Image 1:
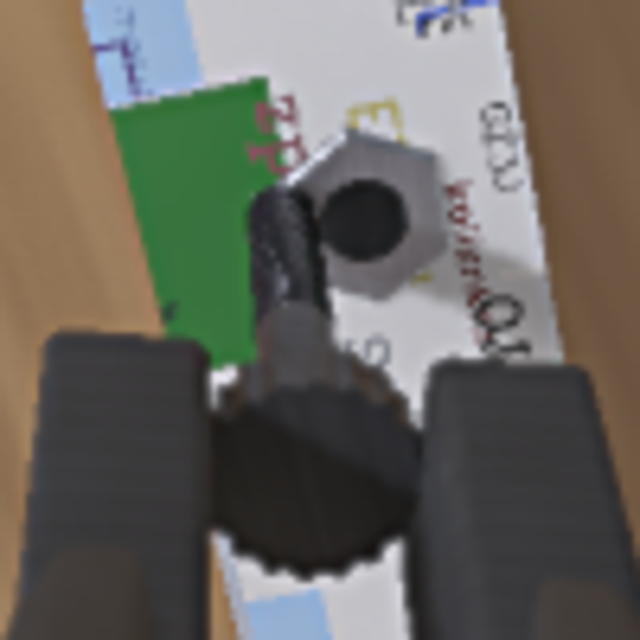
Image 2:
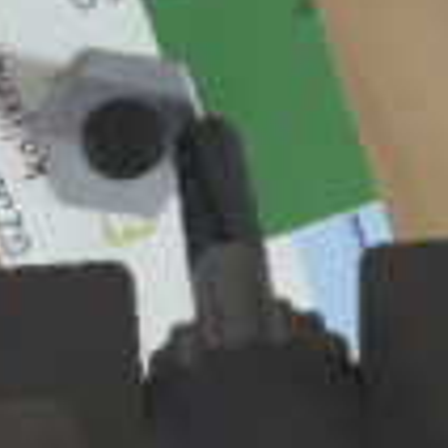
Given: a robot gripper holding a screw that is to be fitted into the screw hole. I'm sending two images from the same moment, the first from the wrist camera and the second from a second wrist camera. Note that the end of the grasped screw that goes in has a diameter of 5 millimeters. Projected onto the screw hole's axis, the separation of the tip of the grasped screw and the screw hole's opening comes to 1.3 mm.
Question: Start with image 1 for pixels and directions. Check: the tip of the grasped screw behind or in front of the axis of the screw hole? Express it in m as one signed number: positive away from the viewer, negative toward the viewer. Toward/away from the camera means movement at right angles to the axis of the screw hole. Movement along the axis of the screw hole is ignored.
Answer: -0.0018

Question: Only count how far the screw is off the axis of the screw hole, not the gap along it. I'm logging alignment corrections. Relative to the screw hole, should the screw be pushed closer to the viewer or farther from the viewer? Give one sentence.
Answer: It should be pushed farther from the viewer.
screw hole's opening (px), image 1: [364, 220]
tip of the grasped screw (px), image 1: [281, 216]
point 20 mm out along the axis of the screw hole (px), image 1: [388, 341]
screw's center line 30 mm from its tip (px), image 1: [304, 409]
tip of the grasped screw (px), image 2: [207, 147]
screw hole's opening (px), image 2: [123, 139]
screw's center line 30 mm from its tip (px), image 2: [243, 358]
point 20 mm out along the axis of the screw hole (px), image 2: [133, 267]
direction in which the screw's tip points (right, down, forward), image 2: [-0.01, -0.49, 0.87]
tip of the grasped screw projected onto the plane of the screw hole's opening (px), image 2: [206, 140]
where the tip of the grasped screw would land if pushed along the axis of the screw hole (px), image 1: [281, 209]
